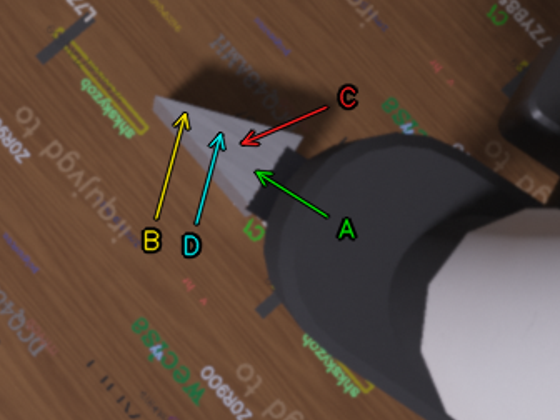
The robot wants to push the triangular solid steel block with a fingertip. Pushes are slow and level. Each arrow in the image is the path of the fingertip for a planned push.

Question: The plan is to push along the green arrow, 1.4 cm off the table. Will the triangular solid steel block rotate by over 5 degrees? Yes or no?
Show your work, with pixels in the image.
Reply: The push goes from [327, 216] to [257, 172].
In the image, it goes mostly left.
The center of mass is at [233, 153].
The push's line passes through the center of mass.
Pushing left, through the center of mass, slides it with almost no turn.
Answer: No
